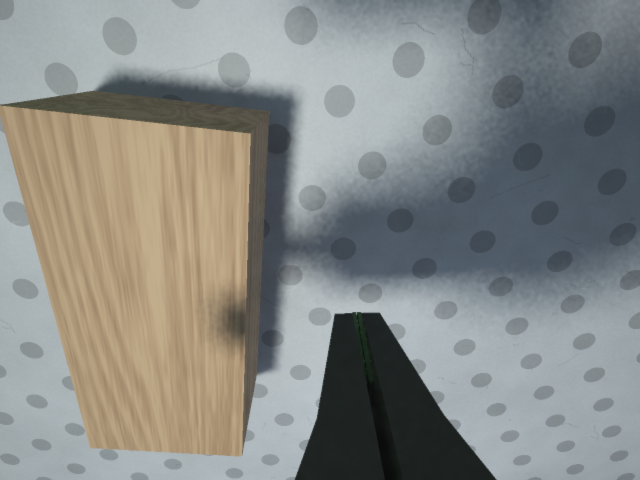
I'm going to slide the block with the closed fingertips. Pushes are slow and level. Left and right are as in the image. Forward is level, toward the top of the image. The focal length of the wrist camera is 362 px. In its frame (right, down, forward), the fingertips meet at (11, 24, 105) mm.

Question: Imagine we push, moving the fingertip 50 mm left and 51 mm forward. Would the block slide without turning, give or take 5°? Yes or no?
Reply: No
